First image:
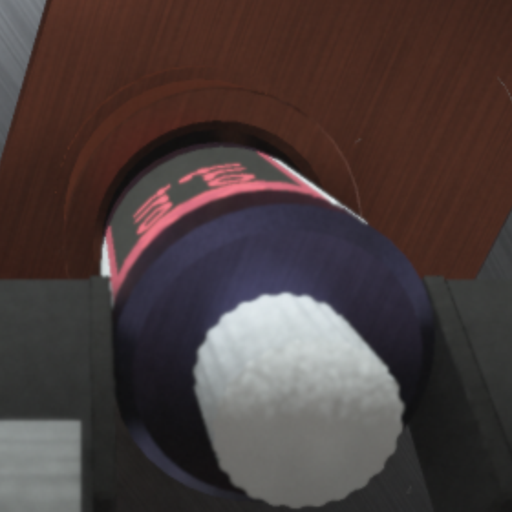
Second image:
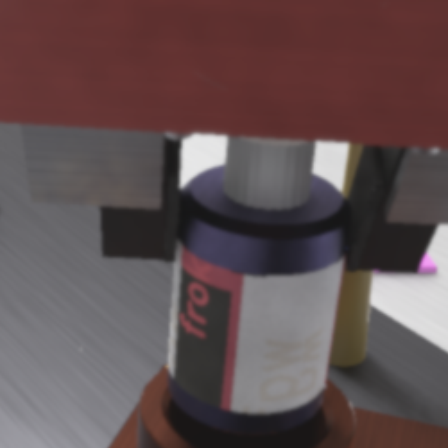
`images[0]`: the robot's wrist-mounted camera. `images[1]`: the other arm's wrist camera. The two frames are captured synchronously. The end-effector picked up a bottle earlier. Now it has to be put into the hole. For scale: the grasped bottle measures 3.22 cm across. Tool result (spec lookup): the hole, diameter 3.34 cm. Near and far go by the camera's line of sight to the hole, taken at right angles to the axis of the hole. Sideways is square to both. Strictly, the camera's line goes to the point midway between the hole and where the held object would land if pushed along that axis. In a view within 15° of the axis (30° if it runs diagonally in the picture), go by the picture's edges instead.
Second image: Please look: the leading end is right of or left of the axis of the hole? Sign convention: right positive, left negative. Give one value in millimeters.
-1
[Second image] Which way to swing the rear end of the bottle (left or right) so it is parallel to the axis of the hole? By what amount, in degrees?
0 degrees
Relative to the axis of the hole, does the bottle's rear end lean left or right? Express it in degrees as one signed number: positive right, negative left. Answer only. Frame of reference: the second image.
0
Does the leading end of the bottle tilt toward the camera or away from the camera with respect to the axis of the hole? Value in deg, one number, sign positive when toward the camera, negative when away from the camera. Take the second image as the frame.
-1
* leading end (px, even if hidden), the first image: (209, 252)
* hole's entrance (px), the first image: (212, 243)
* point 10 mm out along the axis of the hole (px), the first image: (222, 259)
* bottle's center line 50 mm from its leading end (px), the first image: (287, 390)
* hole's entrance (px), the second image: (247, 407)
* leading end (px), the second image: (244, 392)
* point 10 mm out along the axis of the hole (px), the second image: (251, 367)
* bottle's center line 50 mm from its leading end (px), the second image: (268, 168)
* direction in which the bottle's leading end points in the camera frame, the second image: [-0.07, 0.87, 0.49]
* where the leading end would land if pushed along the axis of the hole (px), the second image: (243, 408)
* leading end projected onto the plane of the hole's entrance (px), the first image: (205, 246)
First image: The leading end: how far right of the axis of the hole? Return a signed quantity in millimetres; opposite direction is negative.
-1
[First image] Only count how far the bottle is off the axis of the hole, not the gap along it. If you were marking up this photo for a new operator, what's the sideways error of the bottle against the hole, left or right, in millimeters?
Left, 1 mm
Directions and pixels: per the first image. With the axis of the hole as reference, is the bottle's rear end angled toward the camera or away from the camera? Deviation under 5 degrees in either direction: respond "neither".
neither
